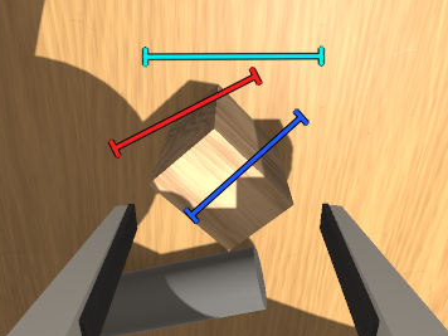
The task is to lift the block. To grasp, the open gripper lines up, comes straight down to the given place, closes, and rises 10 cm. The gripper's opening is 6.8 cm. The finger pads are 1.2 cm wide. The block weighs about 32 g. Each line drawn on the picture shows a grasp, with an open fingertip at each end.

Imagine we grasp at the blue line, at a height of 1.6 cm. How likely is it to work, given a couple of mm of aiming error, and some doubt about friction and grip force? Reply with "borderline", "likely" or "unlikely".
likely
